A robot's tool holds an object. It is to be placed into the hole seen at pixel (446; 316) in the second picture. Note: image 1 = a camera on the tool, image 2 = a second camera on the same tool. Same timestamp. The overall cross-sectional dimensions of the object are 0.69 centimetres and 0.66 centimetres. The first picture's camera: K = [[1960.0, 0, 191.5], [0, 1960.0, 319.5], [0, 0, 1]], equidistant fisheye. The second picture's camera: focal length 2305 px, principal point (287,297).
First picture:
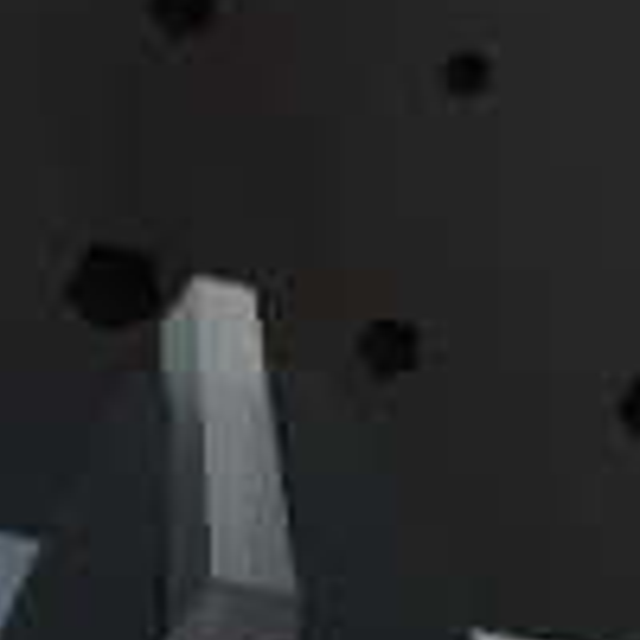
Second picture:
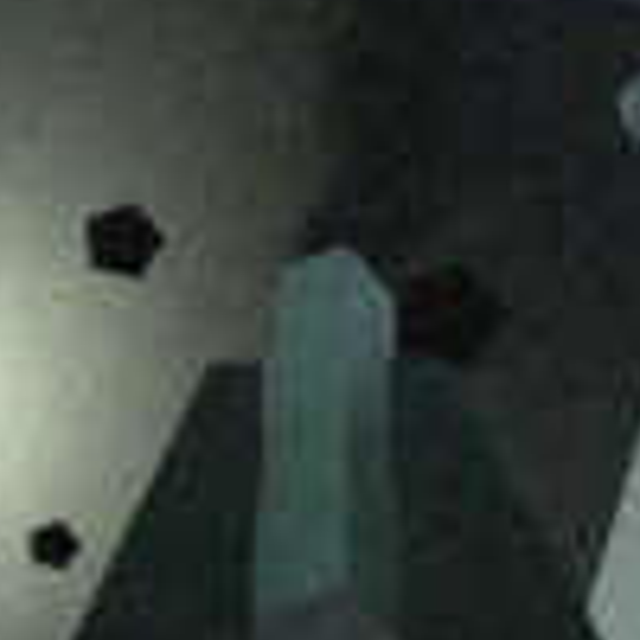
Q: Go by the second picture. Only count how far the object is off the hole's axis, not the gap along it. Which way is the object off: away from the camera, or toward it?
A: toward

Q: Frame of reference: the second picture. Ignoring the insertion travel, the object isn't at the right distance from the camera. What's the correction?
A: Move it farther from the camera.

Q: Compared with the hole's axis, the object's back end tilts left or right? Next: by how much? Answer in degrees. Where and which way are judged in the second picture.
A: 1° left

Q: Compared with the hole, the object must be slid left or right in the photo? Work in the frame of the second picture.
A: Right

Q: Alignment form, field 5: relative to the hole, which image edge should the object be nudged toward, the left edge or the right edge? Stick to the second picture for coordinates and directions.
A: Right edge

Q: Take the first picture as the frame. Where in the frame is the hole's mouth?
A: (114,287)

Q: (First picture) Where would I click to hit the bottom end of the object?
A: (213,320)

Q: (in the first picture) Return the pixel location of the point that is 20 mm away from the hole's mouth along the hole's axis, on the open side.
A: (105,390)

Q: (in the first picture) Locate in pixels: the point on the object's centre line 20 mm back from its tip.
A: (223,430)

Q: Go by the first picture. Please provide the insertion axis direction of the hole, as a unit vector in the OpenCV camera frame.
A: [-0.01, -0.34, 0.94]

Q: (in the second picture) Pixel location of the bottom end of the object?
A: (332,299)

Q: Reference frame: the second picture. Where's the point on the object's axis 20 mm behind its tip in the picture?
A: (328,424)

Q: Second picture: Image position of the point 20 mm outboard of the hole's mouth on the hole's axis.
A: (465,443)

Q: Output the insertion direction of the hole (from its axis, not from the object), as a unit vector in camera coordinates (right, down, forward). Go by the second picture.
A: [0.02, -0.33, 0.94]

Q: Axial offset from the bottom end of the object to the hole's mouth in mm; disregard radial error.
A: 2.0 mm

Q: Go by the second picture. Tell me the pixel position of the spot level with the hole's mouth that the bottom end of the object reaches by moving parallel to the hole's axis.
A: (332,288)

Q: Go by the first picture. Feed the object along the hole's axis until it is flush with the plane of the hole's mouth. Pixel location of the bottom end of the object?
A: (213,310)

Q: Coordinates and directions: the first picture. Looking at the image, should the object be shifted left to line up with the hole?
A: Yes

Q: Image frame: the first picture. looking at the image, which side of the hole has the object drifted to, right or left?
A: right
